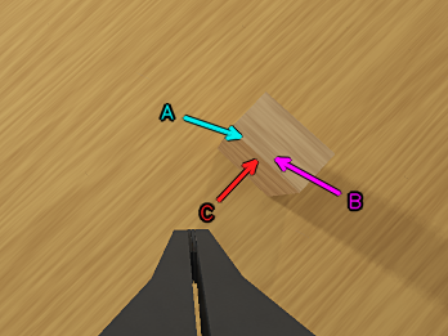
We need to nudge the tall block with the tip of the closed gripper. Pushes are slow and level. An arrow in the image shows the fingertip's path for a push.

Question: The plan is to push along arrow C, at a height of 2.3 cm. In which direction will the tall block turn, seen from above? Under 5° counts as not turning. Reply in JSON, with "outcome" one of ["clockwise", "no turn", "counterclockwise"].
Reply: {"outcome": "no turn"}
